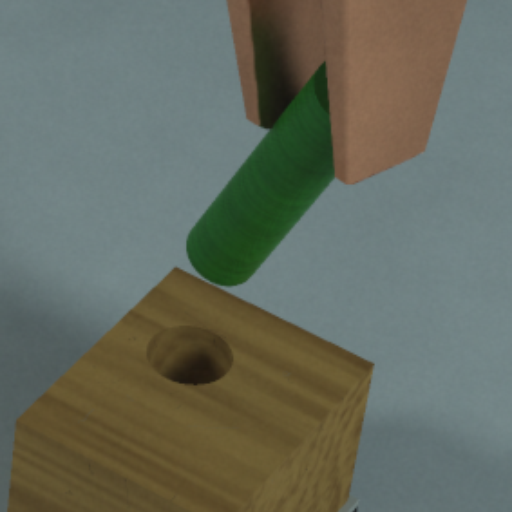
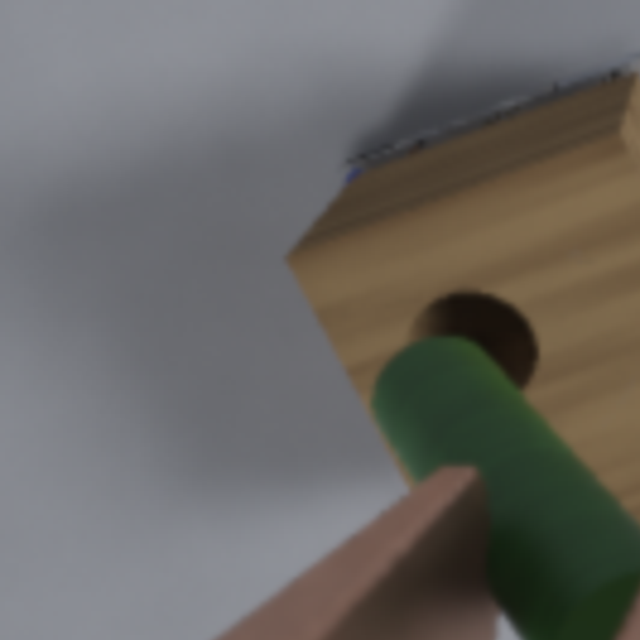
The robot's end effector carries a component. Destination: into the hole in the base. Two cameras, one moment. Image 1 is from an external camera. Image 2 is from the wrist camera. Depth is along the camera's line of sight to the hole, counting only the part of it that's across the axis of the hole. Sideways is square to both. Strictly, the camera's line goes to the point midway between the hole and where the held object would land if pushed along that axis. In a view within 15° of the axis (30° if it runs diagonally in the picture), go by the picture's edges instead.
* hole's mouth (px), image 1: (189, 355)
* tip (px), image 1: (221, 252)
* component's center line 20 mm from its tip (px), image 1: (263, 200)
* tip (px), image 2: (435, 394)
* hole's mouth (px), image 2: (472, 351)
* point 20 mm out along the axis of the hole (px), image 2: (444, 418)
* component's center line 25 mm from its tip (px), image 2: (505, 483)
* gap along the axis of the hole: 23 mm
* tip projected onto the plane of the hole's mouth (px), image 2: (470, 319)
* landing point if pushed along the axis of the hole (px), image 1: (208, 347)

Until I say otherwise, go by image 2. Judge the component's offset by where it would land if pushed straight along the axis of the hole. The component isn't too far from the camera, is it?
No, it isn't.

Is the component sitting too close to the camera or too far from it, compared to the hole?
Too close

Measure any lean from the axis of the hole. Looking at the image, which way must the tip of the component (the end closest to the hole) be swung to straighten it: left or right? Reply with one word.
right

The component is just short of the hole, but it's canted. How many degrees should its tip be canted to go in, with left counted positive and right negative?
-22°

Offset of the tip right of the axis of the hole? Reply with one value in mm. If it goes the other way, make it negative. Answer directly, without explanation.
-2

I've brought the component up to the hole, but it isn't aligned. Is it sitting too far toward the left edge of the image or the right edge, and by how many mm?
The left edge, 2 mm
